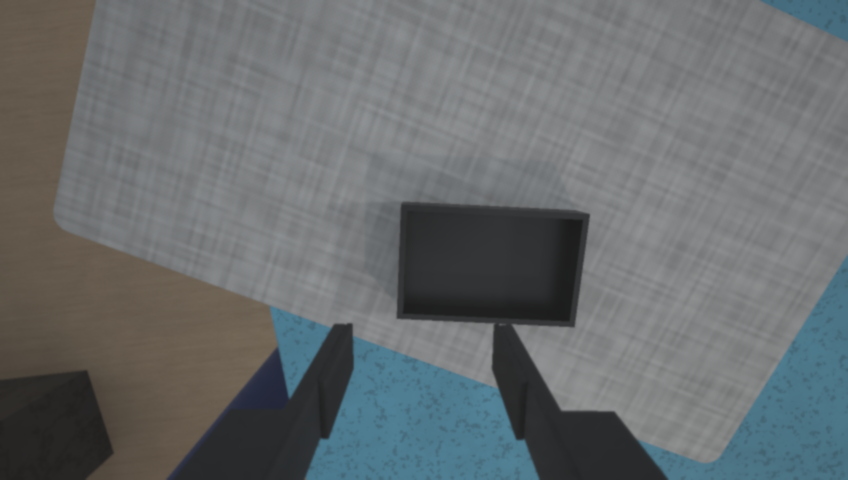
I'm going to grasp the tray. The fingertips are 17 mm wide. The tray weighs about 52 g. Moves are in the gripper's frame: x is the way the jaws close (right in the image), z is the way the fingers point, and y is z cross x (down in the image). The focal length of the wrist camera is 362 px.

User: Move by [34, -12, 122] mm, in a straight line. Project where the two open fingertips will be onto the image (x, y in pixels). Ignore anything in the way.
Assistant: [437, 244] and [509, 244]

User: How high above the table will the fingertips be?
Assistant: 12 mm

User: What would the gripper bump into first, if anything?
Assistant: Nothing

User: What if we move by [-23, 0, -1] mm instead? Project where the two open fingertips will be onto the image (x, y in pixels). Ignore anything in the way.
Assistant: [287, 346] and [427, 347]

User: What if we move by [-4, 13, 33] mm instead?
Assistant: [358, 337] and [467, 338]
